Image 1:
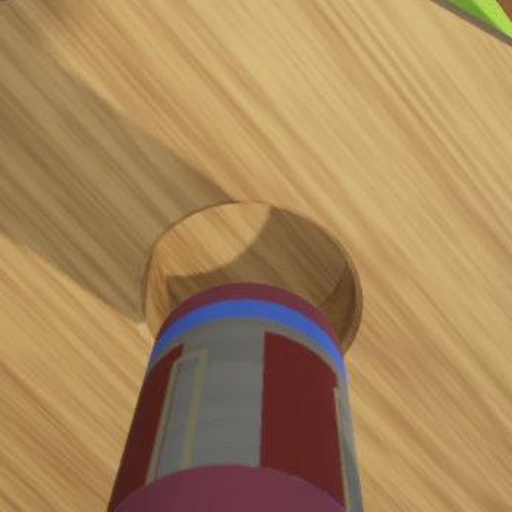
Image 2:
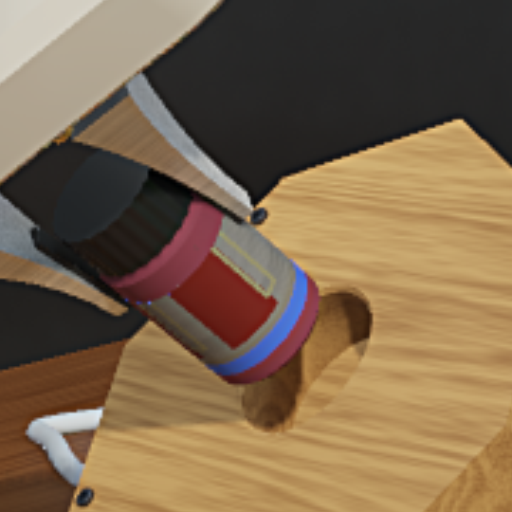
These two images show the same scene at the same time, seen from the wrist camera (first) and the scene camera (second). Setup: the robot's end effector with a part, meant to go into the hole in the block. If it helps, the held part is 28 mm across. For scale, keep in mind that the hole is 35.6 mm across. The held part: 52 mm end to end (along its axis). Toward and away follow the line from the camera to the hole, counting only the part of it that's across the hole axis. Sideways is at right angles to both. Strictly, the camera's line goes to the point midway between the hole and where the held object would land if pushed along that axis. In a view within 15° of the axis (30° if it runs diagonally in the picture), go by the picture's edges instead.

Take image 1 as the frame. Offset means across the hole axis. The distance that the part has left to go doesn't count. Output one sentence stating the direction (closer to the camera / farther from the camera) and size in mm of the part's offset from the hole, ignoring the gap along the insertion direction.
The part is 1 mm farther from the camera.

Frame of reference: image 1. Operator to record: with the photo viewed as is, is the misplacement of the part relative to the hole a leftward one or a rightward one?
Rightward

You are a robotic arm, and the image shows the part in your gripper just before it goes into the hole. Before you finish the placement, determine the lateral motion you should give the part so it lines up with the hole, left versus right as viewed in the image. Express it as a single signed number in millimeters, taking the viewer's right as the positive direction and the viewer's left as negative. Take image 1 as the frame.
-1 mm

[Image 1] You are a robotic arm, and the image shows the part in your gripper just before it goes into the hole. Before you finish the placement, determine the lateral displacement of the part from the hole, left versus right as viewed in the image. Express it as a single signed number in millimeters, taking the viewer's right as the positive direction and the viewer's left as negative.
+1 mm
